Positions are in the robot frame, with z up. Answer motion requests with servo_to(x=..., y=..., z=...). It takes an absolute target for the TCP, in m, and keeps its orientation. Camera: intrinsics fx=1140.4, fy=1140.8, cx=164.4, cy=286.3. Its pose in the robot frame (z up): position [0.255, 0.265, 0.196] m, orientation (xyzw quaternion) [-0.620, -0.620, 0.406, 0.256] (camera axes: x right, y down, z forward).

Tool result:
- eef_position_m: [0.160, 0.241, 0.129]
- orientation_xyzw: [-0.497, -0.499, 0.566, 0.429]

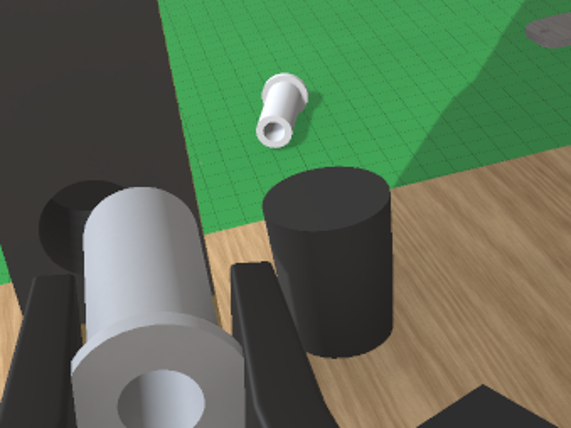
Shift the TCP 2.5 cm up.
servo_to(x=0.160, y=0.241, z=0.154)
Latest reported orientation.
[-0.497, -0.499, 0.566, 0.429]
